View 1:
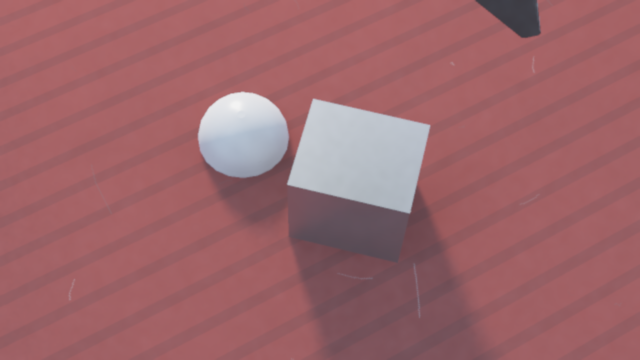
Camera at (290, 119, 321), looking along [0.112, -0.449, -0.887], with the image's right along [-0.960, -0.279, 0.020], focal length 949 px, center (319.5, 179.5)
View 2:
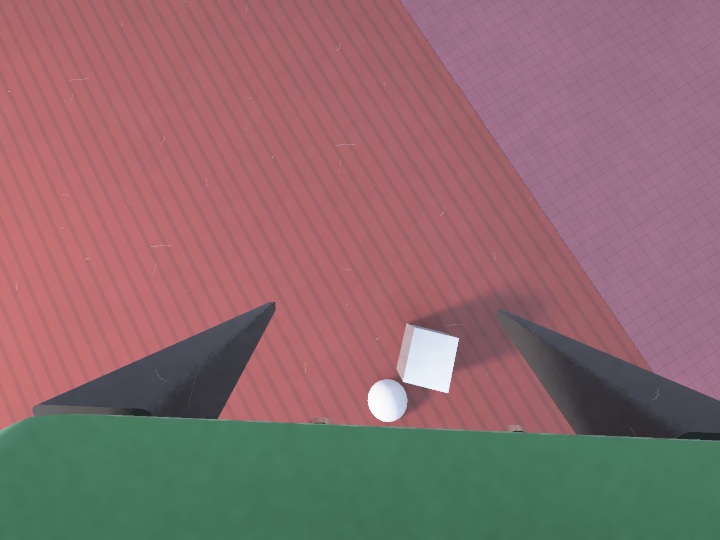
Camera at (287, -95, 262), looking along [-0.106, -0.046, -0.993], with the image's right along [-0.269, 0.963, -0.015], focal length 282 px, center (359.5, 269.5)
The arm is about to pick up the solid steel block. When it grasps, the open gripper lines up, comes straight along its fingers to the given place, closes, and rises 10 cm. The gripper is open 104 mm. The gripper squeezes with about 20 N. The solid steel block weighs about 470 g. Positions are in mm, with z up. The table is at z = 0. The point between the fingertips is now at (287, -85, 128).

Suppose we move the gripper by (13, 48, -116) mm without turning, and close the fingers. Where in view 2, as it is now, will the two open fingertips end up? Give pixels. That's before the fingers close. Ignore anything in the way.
(364, 333) and (484, 338)

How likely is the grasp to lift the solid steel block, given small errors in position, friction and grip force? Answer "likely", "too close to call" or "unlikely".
likely

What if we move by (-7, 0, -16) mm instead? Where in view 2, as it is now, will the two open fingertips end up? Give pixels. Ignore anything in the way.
(289, 293) and (485, 299)

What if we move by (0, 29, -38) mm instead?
(341, 318) and (515, 324)

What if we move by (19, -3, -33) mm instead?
(279, 334) and (458, 341)

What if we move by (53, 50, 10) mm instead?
(344, 462) and (600, 473)
